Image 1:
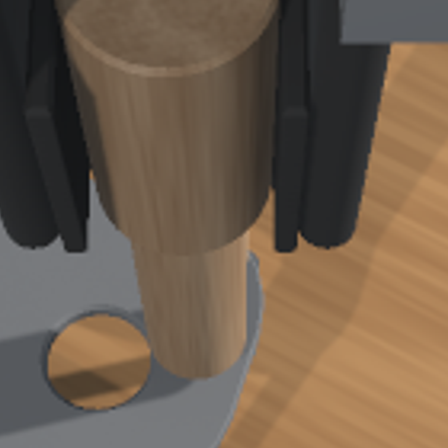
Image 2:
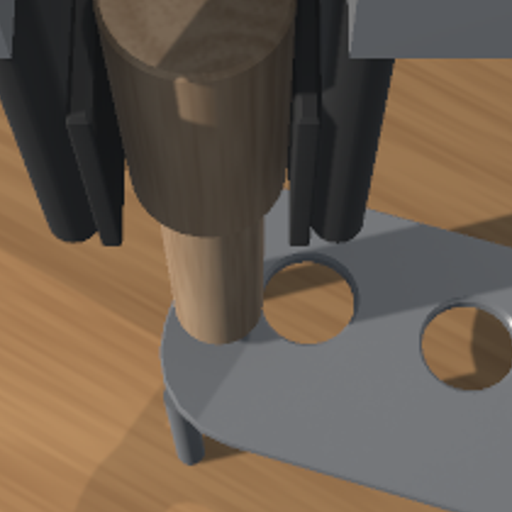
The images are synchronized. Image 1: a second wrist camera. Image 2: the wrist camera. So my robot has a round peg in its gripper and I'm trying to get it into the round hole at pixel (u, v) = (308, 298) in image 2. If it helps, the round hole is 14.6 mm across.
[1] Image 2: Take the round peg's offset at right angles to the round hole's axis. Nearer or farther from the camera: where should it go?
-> farther
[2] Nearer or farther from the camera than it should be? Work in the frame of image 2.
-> nearer
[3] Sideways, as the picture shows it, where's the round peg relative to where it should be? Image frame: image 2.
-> Too far left
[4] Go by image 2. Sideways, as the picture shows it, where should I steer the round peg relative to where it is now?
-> Further right
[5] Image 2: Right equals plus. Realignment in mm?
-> 13.7 mm
